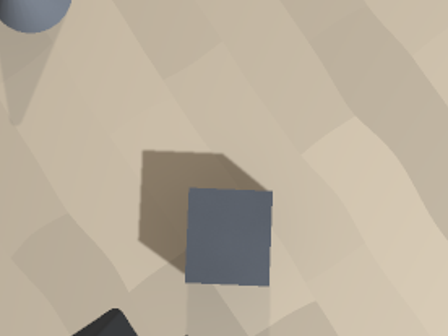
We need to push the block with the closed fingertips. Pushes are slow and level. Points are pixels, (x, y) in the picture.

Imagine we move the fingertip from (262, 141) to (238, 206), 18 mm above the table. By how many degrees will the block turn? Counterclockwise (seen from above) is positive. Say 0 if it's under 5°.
0
